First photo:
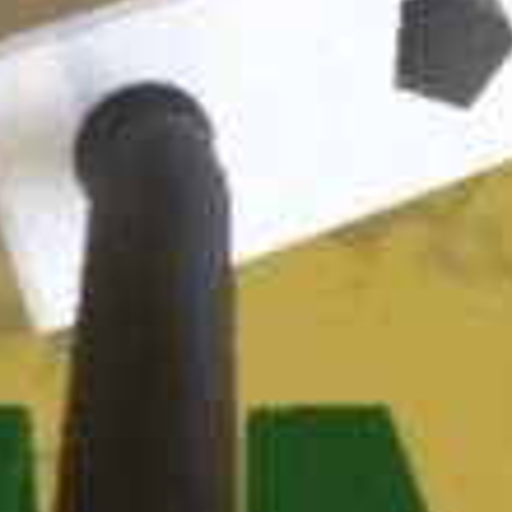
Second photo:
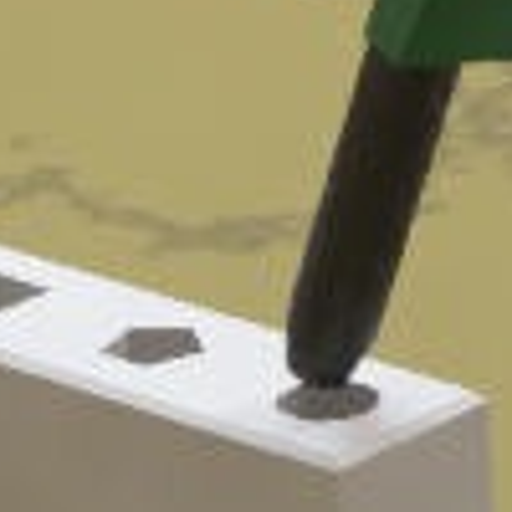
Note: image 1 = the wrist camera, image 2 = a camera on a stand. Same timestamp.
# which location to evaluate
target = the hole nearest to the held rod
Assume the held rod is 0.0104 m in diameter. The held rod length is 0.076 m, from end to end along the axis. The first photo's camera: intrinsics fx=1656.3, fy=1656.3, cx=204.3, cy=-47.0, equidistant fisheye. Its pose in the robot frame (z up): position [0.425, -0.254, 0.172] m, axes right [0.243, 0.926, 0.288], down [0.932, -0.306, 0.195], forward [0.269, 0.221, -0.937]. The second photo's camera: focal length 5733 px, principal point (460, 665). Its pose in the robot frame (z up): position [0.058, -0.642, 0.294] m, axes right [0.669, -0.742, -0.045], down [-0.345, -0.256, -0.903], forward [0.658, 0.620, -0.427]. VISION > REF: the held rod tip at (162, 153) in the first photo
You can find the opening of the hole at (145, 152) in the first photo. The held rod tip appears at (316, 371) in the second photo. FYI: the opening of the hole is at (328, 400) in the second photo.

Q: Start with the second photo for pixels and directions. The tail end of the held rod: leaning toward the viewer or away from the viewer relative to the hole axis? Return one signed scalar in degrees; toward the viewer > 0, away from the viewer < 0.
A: 9
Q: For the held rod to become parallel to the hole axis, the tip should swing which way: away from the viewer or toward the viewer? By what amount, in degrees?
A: toward, 9°
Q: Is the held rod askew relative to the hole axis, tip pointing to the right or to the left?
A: left
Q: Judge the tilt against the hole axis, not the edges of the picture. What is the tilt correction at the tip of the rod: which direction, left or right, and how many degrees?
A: Right, 18°
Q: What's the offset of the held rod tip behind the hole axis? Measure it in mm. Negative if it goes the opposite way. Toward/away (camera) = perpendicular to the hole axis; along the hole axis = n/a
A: -0.1
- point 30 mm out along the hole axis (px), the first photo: (269, 300)
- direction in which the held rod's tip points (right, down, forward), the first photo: [0.00, -0.38, 0.92]
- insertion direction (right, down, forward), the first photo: [-0.29, -0.20, 0.94]
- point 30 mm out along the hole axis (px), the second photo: (313, 142)
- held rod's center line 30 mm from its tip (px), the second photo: (389, 137)
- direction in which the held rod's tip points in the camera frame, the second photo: [-0.27, 0.80, 0.53]
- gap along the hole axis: 3.5 mm
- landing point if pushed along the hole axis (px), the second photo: (318, 401)
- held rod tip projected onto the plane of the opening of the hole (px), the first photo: (150, 139)
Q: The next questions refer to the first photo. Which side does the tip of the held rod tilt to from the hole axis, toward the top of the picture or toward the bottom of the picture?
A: up
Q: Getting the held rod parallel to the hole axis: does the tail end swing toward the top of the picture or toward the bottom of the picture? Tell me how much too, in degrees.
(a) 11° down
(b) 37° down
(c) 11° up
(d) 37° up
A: c
